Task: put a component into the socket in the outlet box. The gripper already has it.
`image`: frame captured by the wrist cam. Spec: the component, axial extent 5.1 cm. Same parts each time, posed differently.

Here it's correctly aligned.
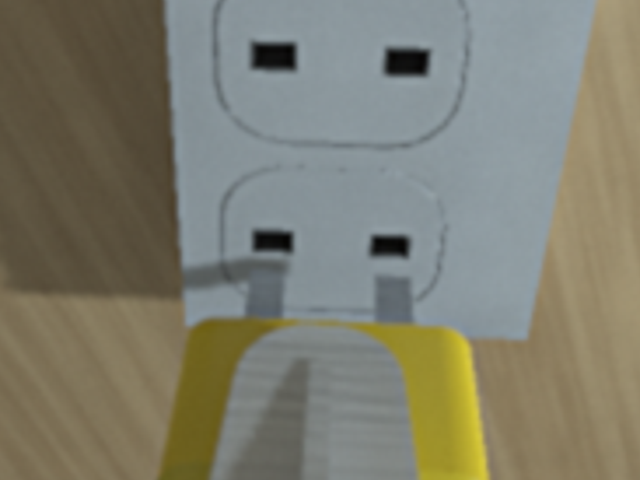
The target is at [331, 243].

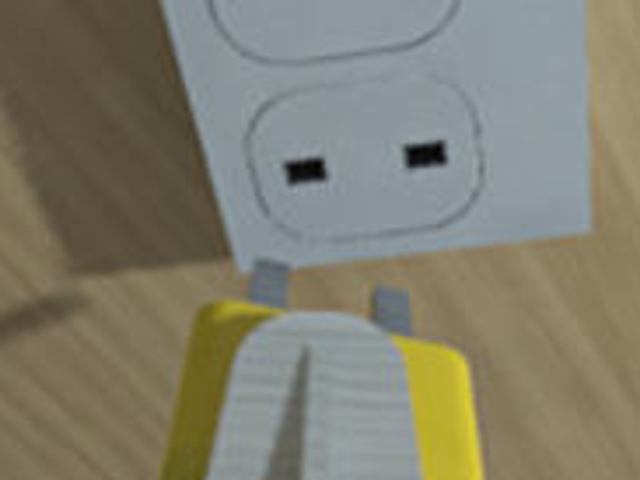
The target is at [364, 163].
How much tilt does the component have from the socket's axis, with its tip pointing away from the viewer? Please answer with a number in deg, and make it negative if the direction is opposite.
0
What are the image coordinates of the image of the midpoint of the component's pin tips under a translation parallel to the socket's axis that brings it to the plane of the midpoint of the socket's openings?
[331, 232]

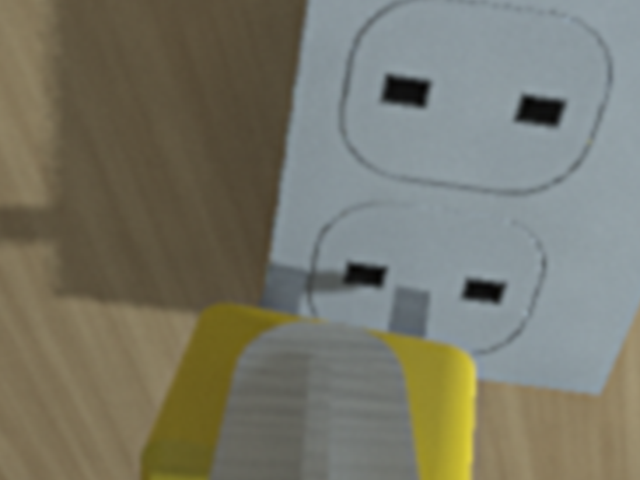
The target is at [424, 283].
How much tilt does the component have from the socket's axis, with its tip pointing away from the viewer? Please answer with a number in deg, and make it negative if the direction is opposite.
2
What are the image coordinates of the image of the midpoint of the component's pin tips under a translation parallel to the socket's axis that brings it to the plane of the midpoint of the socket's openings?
[350, 271]

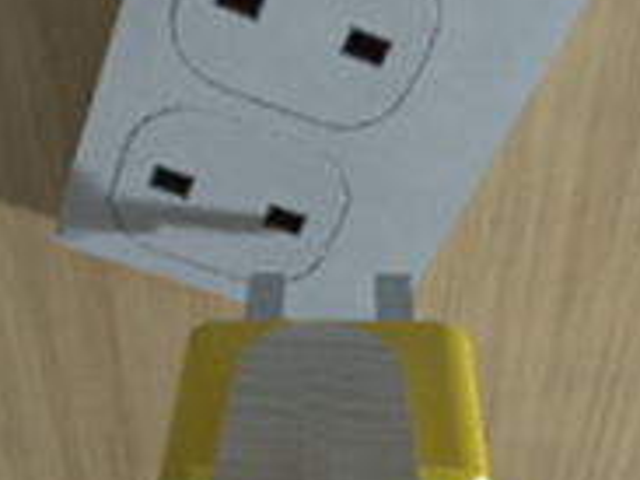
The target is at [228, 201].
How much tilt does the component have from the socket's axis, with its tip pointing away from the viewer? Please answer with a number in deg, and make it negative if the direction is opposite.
0
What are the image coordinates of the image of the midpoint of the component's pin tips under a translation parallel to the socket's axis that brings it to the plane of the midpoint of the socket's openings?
[331, 240]

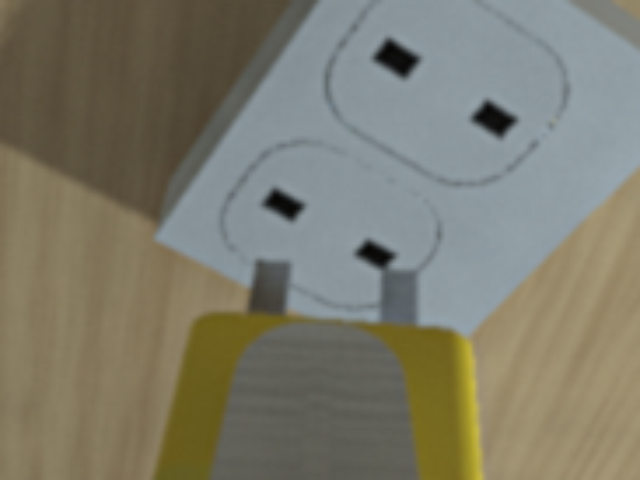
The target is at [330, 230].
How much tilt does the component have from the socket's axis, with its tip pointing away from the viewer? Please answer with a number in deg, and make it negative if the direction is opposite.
-3
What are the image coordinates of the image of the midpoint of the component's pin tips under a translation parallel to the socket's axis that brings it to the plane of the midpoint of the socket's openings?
[338, 201]

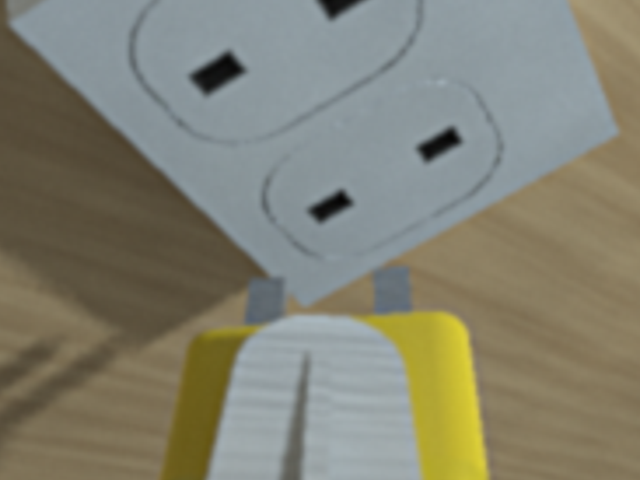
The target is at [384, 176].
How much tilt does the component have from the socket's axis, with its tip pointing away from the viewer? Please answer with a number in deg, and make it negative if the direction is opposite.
16
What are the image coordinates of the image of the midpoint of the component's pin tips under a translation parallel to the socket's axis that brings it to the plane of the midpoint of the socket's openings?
[317, 244]
